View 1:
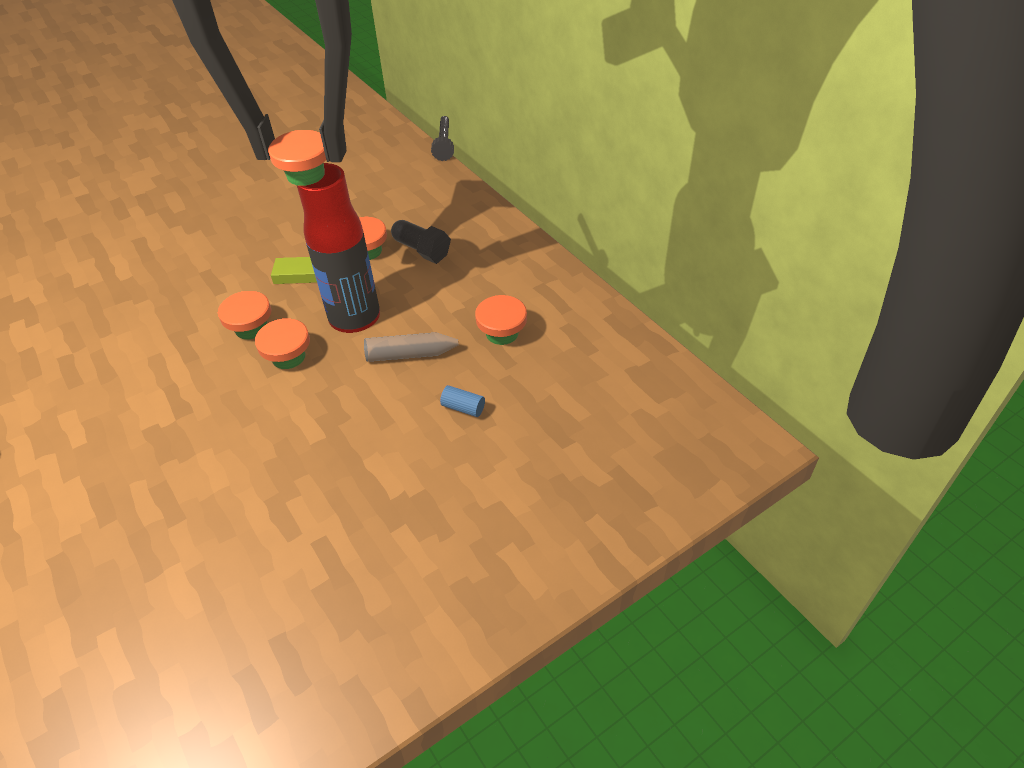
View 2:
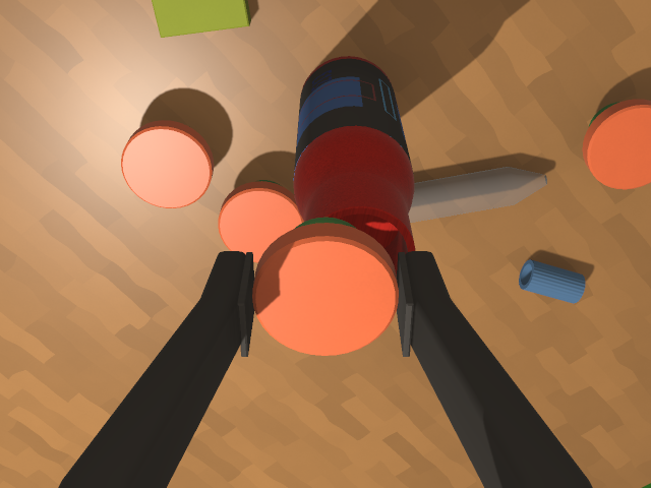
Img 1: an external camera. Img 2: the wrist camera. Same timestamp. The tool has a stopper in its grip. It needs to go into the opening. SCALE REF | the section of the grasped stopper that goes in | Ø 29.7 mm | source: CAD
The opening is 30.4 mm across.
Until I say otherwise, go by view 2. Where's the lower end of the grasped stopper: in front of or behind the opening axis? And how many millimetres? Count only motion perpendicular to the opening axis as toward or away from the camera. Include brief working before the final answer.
View 2: leading end at (325, 255), opening at (359, 256)
View 1: leading end at (305, 174), opening at (319, 176)
Let g be the gap along the axis, d the offset away from view 2's camera, and s the offset to the right in view 2
s ≈ -10.5 mm
In view 2 it looks -1.3 mm out along the axis: 0.53 g + 0.85 d + 0.04 s = -1.3
In view 1 it looks 2.7 mm out along the axis: 0.85 g - 0.49 d - 0.18 s = 2.7
Solving: g = 0.3 mm, d = -1.2 mm
Final answer: 1.2 mm in front
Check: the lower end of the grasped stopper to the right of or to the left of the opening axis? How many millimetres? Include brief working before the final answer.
Leading end at (325, 255), opening at (359, 256)
Gap along the axis ≈ 0.2 mm
Pushed straight in, it lands at (325, 254)
Its miss has a component of 33.6 px to the left
Scale that way ≈ 3.21 px/mm
Offset = 33.6 / 3.21 = 10.5 mm
Final answer: 10.5 mm left
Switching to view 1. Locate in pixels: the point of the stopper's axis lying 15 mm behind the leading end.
(301, 156)
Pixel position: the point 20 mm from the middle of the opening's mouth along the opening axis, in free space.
(313, 151)
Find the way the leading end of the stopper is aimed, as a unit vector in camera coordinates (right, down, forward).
[0.03, 0.67, 0.74]
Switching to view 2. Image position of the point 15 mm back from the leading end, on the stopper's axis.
(325, 282)
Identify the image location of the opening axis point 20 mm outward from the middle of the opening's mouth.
(361, 293)
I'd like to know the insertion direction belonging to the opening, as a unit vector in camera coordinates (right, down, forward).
[0.00, -0.52, 0.86]
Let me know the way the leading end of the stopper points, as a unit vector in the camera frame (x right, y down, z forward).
[0.00, -0.52, 0.86]
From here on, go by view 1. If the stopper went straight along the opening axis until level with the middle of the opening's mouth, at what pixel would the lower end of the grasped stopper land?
(305, 175)
